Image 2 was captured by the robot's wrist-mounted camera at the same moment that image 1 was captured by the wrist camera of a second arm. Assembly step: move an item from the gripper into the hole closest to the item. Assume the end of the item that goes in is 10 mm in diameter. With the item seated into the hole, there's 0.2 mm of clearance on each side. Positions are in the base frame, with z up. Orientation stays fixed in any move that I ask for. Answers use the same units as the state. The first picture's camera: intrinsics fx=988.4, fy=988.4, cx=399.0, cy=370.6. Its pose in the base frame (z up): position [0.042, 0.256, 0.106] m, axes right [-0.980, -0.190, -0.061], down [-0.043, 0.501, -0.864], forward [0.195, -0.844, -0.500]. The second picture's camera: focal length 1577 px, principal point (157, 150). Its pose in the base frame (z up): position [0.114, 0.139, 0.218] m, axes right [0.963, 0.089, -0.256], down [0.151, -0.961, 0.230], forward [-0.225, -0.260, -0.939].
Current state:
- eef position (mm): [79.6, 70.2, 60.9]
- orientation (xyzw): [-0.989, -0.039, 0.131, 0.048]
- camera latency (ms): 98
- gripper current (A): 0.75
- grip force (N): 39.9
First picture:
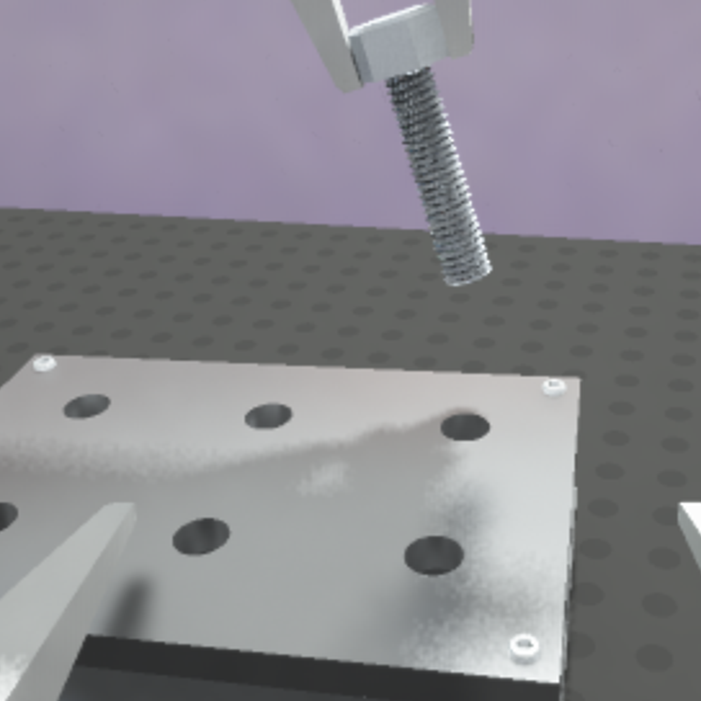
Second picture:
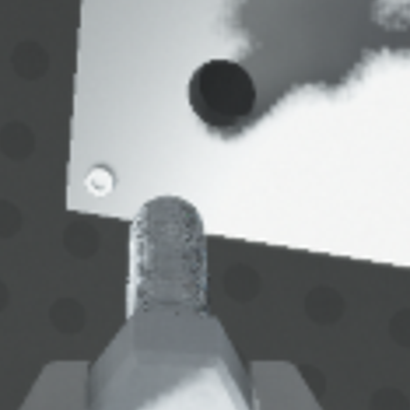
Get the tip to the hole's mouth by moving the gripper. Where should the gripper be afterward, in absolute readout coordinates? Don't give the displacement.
[79.3, 83.0, 32.6]
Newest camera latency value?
98 ms
